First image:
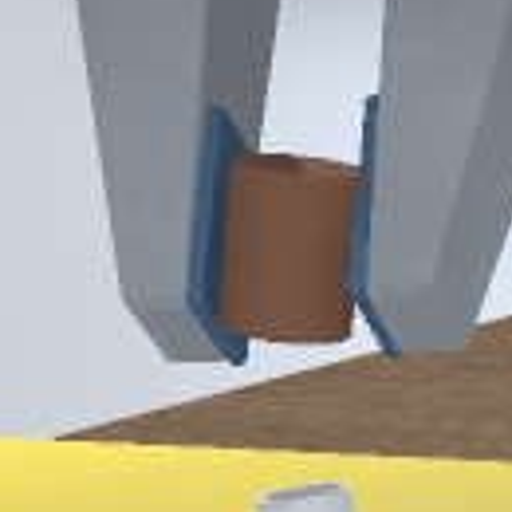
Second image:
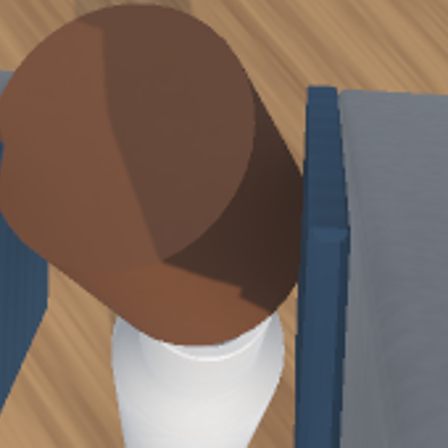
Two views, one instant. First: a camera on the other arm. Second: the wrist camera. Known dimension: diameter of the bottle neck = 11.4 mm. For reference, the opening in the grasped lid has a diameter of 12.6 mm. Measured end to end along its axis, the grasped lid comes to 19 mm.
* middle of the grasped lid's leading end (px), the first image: (285, 330)
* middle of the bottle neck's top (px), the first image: (303, 492)
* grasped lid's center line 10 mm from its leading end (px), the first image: (292, 246)
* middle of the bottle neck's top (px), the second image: (207, 285)
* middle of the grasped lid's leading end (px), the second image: (201, 226)
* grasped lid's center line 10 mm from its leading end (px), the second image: (163, 182)
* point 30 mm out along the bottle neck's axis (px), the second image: (225, 176)
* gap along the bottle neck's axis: 19.3 mm
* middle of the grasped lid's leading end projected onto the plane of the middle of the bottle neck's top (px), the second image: (193, 289)
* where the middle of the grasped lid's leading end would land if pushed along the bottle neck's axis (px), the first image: (313, 490)
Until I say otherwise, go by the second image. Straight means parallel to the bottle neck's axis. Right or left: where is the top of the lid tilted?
left
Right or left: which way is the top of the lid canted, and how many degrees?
Left, 15.5 degrees
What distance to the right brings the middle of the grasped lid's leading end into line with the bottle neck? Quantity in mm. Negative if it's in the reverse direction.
1.1
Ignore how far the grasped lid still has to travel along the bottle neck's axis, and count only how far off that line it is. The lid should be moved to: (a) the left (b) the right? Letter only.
b
